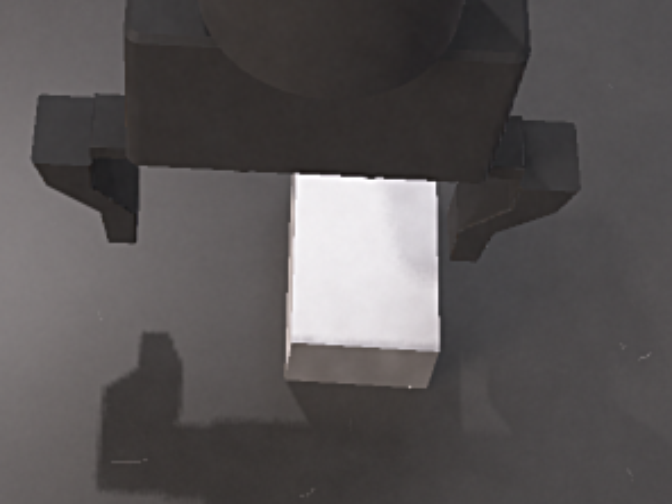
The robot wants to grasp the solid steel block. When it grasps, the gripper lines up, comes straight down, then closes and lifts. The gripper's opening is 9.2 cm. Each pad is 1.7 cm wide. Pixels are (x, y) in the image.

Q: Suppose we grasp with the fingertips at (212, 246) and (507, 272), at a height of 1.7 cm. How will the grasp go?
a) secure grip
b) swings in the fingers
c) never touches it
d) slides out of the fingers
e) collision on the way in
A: a
